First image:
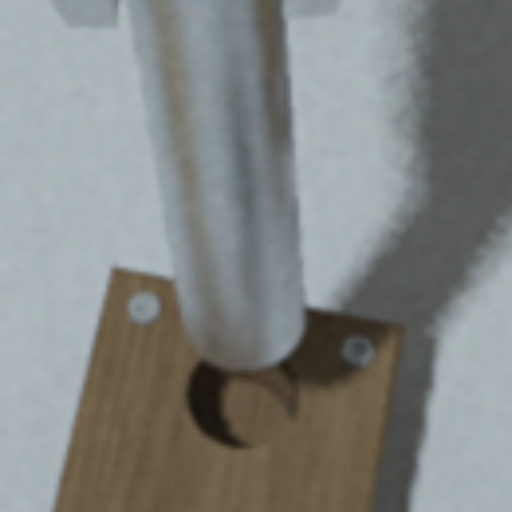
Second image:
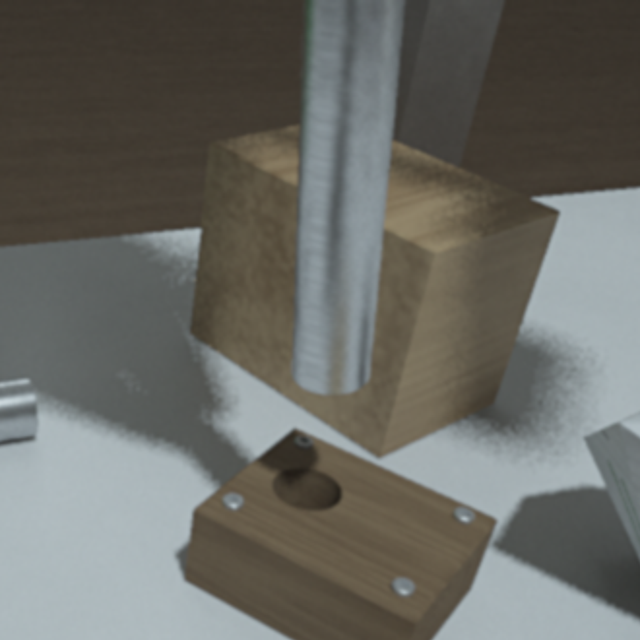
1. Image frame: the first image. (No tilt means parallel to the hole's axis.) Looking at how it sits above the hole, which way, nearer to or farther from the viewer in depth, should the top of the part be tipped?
Toward the viewer
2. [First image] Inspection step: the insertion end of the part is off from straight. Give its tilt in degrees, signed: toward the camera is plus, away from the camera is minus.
5.3°
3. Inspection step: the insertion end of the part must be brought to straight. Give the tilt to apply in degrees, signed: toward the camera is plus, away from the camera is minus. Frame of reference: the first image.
-5.3°
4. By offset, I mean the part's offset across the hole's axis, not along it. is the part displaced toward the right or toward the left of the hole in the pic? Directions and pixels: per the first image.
toward the left
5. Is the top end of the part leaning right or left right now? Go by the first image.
Left
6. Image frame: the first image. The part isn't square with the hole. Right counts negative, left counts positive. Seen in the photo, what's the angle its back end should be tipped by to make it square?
-6.8°
